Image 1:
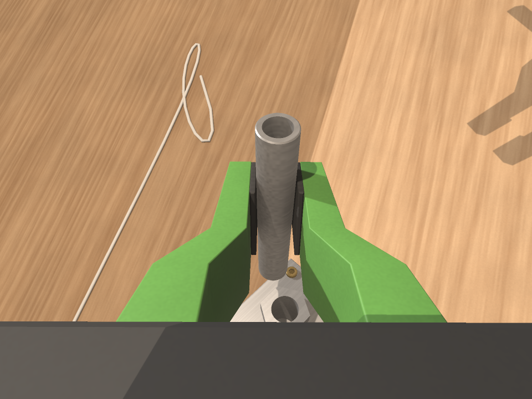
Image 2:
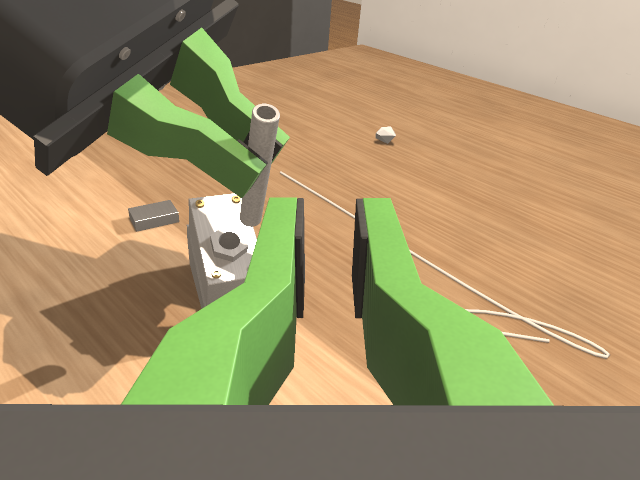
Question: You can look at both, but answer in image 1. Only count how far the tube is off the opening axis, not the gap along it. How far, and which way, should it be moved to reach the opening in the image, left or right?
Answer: 6.0 mm right
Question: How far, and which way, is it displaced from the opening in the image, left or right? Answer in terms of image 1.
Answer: 6.0 mm left
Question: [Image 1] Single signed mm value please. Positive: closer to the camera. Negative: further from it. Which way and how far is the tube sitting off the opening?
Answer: -7.6
